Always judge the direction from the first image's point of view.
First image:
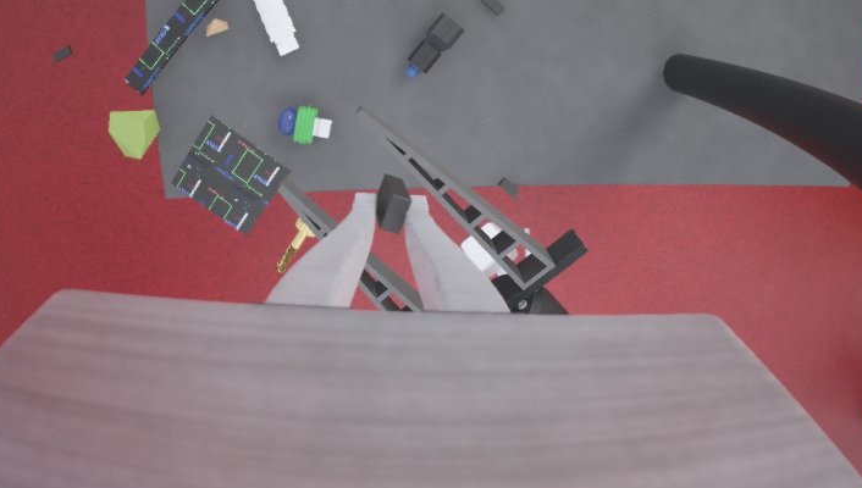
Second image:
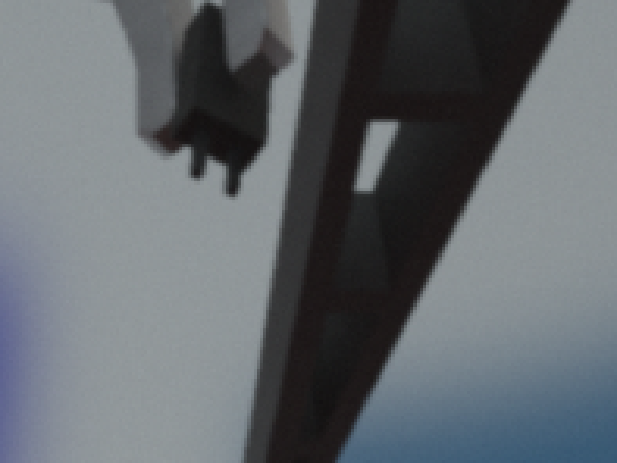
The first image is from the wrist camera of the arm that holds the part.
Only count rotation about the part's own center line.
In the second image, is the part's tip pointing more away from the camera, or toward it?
Toward

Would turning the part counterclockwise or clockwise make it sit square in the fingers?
Counterclockwise
